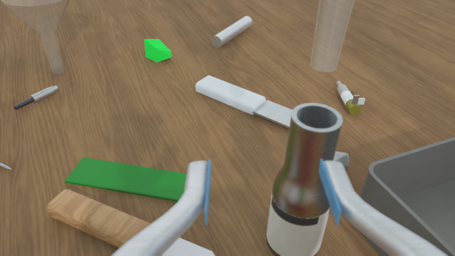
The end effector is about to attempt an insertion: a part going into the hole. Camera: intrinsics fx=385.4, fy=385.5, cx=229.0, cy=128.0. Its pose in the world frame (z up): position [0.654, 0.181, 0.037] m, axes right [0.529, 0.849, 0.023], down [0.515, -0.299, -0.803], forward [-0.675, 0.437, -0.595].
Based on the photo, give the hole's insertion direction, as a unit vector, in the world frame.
[0.00, 0.00, -1.00]
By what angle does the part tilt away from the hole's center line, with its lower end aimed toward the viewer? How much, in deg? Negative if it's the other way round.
+2
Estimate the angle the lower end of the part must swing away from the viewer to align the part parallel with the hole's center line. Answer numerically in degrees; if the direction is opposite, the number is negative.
+2
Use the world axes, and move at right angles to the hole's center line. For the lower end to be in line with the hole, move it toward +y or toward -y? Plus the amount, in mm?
-y, 3 mm
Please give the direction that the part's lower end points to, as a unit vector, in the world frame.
[0.01, -0.04, -1.00]
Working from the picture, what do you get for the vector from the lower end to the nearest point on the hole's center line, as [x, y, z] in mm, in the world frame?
[4.8, -3.2, 0.0]
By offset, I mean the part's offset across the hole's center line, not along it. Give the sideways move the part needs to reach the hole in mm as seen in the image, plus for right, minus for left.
+1 mm
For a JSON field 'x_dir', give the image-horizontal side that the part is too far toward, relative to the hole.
left
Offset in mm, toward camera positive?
-6 mm
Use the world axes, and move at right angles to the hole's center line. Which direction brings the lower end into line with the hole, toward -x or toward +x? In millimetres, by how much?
+x, 5 mm
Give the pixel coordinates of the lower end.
[323, 66]
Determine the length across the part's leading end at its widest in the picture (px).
26 px
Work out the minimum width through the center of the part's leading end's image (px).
11 px
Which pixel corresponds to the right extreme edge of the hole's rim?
[337, 120]
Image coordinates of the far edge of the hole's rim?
[318, 106]
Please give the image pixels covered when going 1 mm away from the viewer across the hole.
1.1
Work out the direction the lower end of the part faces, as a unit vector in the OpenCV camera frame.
[-0.05, 0.82, 0.57]
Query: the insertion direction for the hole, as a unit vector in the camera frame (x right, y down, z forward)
[-0.02, 0.80, 0.60]
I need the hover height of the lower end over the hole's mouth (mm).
24 mm
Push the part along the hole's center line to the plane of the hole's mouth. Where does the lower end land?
[315, 109]
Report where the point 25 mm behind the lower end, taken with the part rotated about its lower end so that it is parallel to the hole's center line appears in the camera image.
[333, 12]
